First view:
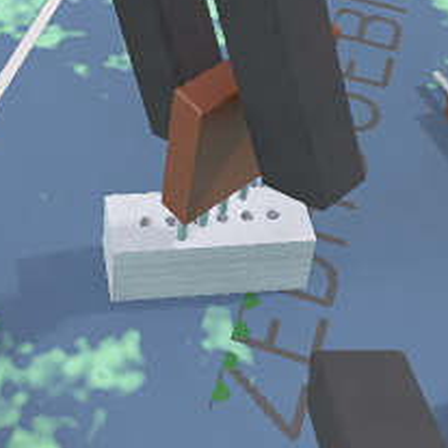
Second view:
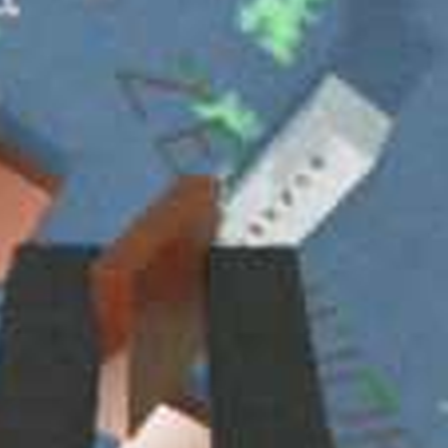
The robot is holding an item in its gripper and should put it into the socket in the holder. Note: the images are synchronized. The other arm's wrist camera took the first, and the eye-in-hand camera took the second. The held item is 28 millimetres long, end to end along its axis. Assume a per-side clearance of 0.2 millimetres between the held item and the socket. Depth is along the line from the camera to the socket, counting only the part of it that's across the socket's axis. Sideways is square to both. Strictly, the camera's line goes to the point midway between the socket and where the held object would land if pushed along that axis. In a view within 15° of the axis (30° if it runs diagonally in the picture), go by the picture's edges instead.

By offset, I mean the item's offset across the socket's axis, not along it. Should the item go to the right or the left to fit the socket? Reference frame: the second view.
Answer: It should go to the right.

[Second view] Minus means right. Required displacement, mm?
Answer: -4 mm

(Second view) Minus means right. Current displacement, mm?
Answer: 4 mm

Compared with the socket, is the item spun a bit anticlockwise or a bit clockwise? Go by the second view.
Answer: anticlockwise

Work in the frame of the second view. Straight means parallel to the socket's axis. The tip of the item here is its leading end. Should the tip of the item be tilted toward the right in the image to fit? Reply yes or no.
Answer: no

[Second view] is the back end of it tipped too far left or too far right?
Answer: left

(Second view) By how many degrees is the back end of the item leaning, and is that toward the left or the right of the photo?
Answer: 5°, toward the left.
